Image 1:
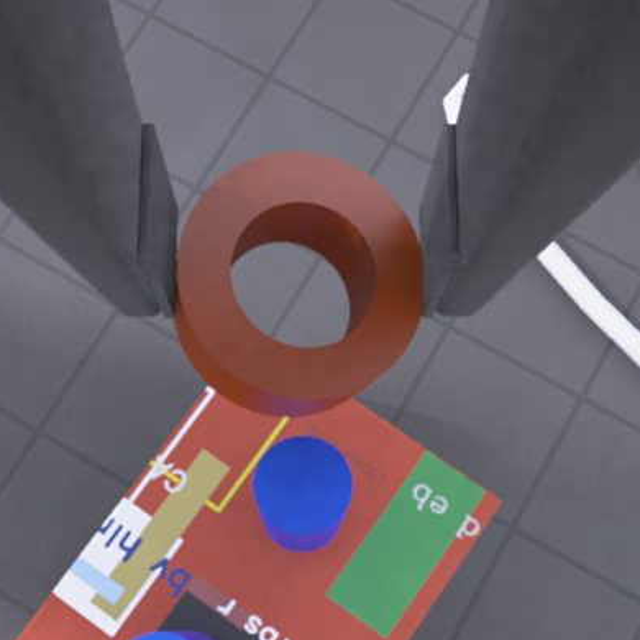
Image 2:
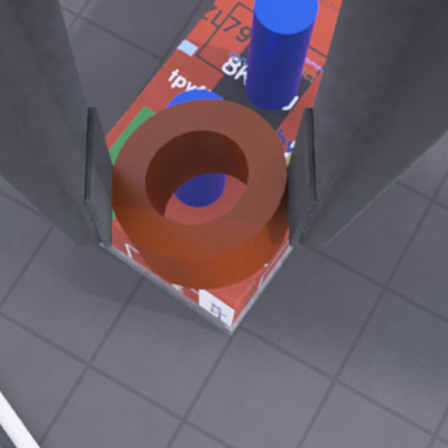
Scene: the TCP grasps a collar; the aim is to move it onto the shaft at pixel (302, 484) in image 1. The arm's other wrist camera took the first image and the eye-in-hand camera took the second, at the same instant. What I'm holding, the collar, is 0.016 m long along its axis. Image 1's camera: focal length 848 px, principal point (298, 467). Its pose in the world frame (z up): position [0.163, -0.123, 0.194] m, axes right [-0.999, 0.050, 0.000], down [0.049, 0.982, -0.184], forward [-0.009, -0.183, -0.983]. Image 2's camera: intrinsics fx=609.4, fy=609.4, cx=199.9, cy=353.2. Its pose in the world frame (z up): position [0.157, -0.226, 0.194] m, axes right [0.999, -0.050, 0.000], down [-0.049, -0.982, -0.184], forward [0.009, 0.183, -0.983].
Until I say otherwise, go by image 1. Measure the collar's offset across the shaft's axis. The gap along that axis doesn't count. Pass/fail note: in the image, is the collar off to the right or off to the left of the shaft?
Off to the left
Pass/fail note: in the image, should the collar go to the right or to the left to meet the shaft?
To the right
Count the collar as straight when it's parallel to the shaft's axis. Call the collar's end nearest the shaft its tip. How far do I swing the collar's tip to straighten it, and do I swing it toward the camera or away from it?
5°, toward the camera
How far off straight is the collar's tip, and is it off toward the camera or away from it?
5°, away from the camera
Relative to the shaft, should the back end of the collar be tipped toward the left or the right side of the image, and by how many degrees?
Toward the left side, 11 degrees
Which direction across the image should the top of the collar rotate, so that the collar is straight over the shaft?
Left
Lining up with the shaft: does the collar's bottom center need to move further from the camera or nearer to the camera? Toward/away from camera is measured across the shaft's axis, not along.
nearer
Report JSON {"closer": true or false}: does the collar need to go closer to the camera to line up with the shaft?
{"closer": true}
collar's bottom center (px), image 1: (285, 306)
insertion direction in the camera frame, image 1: [0.00, 0.18, 0.98]
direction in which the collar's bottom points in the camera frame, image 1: [-0.19, 0.10, 0.98]
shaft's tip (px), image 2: (197, 118)
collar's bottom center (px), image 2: (209, 215)
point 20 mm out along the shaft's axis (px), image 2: (197, 64)
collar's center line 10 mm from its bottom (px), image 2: (201, 191)
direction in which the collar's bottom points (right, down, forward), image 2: [0.19, 0.26, 0.95]
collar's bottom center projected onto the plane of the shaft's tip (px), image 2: (209, 226)
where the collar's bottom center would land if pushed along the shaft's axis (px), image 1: (286, 321)
